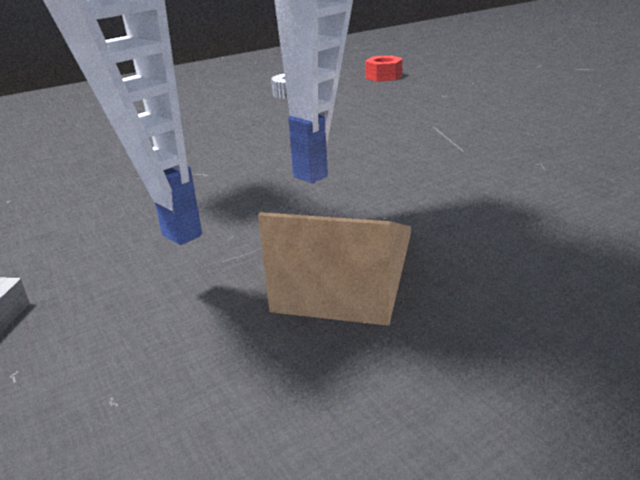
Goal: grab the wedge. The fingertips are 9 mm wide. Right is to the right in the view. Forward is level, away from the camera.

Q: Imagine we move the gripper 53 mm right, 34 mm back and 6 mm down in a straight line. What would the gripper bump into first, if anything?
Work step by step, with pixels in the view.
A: Path of the gripper's tip: [252, 203] to [405, 258]
Height above the table: 24 mm to 18 mm
After 28 mm, a finger hits the wedge at [263, 257].
Answer: The wedge
